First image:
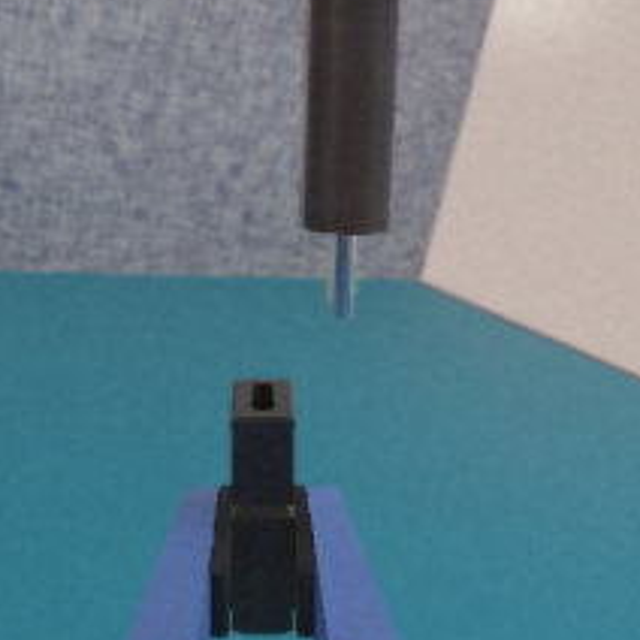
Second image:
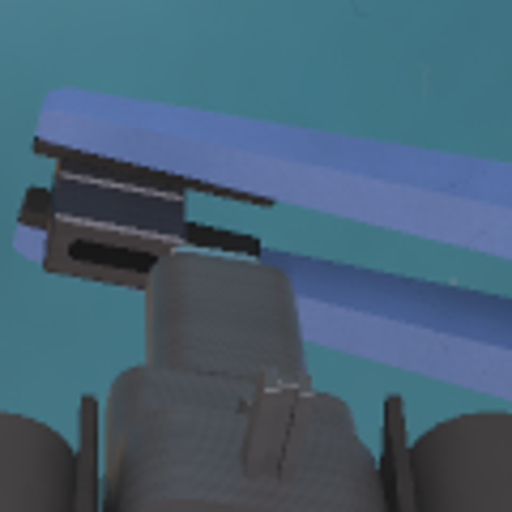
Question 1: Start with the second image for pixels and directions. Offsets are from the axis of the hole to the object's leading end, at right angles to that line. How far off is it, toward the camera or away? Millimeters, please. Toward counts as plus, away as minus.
+5.4 mm

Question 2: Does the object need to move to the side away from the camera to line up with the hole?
Yes

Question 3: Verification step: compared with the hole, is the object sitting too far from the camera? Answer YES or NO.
NO

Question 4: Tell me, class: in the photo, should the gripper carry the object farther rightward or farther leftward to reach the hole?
It should carry it farther leftward.

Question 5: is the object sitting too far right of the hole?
yes

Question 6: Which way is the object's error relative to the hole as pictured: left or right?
Right
